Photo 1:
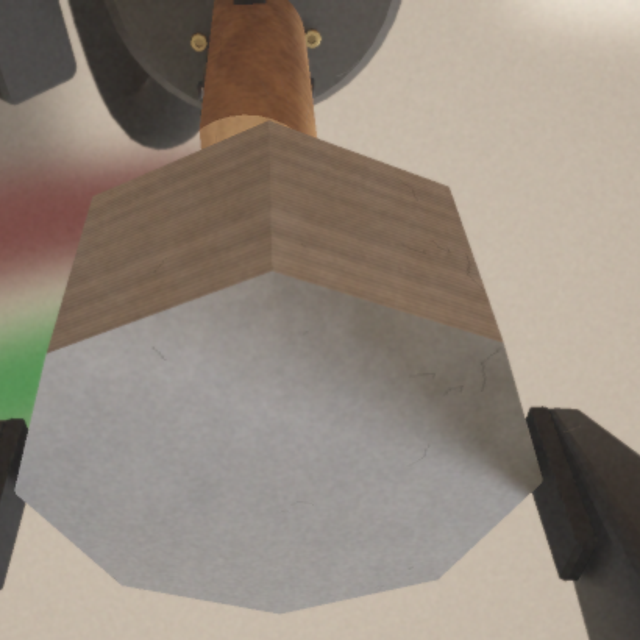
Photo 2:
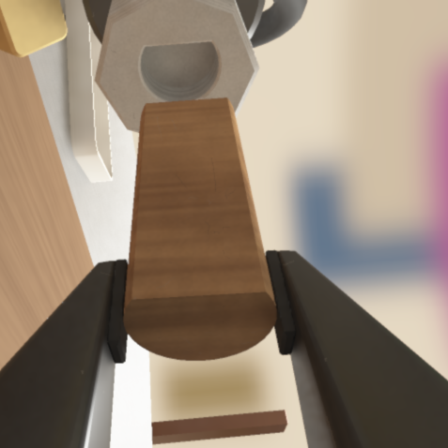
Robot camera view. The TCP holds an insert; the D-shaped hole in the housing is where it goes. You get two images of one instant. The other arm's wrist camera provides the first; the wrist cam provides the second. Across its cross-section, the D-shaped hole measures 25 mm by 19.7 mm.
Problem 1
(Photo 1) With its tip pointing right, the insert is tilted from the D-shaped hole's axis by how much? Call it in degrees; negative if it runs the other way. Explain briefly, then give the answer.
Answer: Tip at (247, 187)
50 mm back along its center line: (249, 63)
If it were straight, that would be at (249, 64)
The difference has a component of 0.1 px left
At about 4.72 px/mm, that's 0.1 / 4.72 = 0.0 mm
Its back end leans asin(0.0 / 50) = 0° that way
Final answer: 0
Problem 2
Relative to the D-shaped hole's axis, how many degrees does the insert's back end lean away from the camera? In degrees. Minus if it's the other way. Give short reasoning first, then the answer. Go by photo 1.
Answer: Tip at (247, 187)
50 mm back along its center line: (249, 63)
If it were straight, that would be at (249, 64)
The difference has a component of 0.7 px towards the camera
At about 4.8 px/mm, that's 0.7 / 4.8 = 0.1 mm
Its back end leans asin(0.1 / 50) = 0° that way
Final answer: 0
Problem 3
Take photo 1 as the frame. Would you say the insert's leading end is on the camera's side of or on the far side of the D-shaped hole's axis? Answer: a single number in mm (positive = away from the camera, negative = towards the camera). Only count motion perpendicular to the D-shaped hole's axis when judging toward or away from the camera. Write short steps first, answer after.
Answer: Photo 1: tip at (247, 187), D-shaped hole at (251, 325)
Photo 2: tip at (187, 125), D-shaped hole at (179, 68)
Let g be the gap along the axis, d the offset away from photo 1's camera, and s the offset to the right in photo 1
s ≈ -0.9 mm
In photo 1 it looks 22.7 mm out along the axis: 0.65 g - 0.76 d - 0.01 s = 22.7
In photo 2 it looks 1.3 mm across the axis (right is positive): 1.0 d + 0.07 s = 1.3
Solving: g = 36.5 mm, d = 1.4 mm
Final answer: +1.4
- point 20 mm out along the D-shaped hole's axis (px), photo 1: (252, 237)
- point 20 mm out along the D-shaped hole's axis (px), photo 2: (181, 98)
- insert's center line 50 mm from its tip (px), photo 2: (197, 273)
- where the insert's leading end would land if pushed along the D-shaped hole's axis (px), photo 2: (183, 64)
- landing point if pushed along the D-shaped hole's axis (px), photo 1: (244, 333)
